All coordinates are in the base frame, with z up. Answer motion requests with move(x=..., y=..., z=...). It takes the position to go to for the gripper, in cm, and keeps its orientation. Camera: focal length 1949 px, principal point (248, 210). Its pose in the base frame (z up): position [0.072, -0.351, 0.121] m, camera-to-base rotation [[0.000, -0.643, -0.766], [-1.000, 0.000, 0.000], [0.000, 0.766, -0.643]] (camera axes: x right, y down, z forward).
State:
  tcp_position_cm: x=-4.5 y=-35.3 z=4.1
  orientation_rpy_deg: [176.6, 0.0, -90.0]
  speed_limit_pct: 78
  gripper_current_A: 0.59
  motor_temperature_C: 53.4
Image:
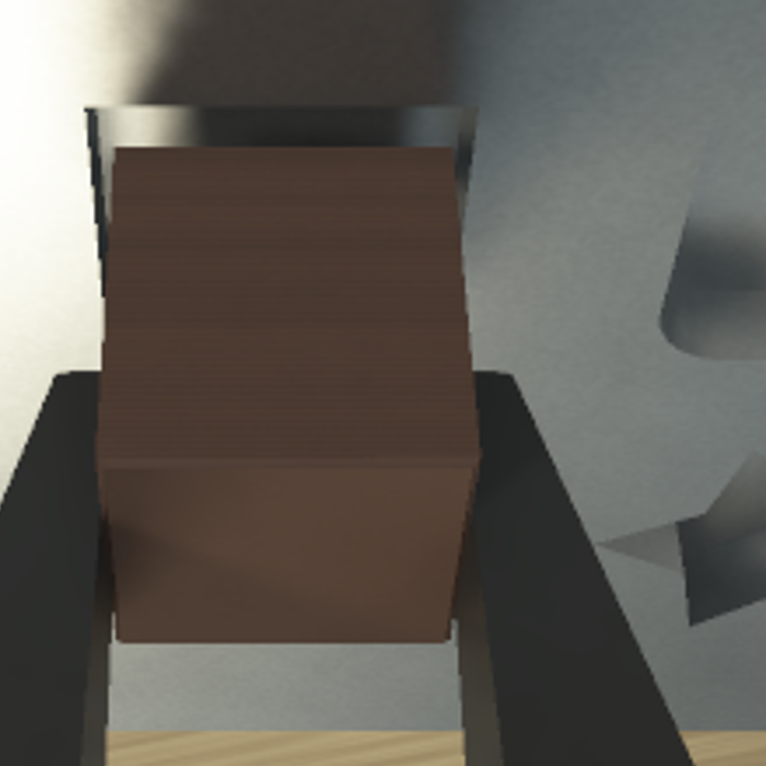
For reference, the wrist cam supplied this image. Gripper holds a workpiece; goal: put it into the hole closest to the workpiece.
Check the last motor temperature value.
53.4 C
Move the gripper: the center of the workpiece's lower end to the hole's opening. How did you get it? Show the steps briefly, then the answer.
Now at x=-4.5 y=-35.3 z=4.1
Move by x=0.0 y=0.0 z=-0.2
x: -4.5 + 0.0 = -4.5
y: -35.3 + 0.0 = -35.3
z: 4.1 - 0.2 = 3.9
Answer: move(x=-4.5, y=-35.3, z=3.9)
